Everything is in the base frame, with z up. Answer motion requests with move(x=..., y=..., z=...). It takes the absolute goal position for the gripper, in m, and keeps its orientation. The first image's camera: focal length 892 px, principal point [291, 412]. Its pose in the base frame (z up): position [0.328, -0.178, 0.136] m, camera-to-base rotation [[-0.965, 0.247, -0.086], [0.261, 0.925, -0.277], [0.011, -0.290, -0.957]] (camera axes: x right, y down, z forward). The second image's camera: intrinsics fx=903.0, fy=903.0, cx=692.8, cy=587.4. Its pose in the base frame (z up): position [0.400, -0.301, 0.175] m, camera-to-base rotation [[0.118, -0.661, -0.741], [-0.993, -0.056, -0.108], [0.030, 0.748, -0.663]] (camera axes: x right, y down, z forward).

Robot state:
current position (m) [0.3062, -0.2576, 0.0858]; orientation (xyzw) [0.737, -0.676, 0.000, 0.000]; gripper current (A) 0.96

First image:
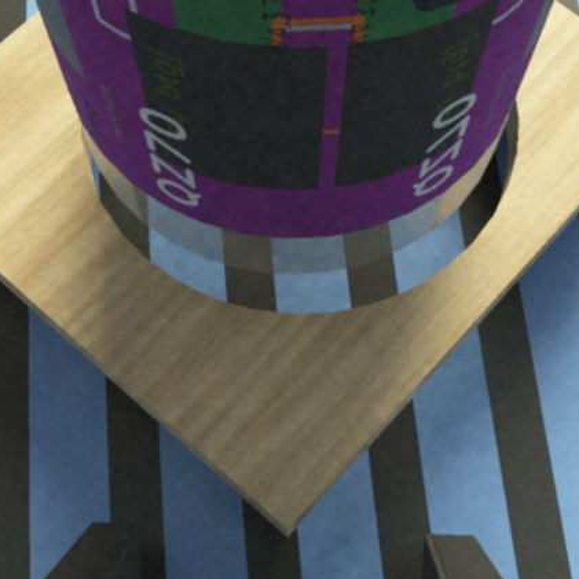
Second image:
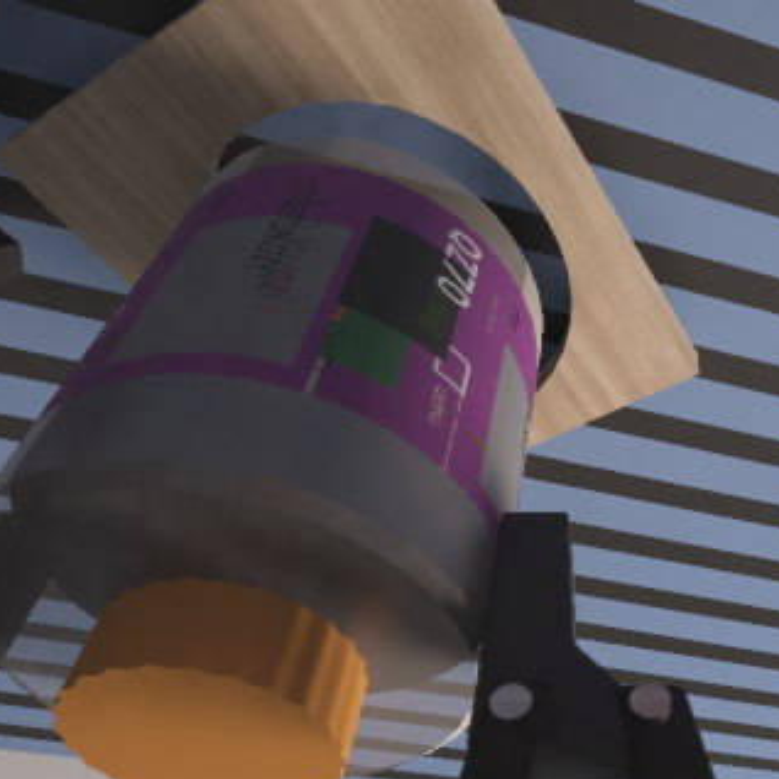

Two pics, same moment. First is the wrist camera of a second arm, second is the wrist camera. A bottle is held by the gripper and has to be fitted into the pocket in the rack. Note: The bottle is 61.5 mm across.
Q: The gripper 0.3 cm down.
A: move(x=0.3062, y=-0.2576, z=0.0828)
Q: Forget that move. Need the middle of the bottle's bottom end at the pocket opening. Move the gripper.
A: move(x=0.3044, y=-0.2590, z=0.0779)
